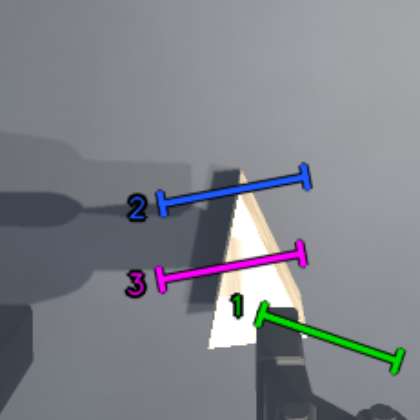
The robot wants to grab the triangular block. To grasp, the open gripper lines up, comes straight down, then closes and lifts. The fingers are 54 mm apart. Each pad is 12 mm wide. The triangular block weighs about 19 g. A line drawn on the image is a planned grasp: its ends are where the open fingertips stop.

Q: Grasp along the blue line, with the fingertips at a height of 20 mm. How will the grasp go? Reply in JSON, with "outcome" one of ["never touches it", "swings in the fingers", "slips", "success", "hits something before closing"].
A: {"outcome": "success"}
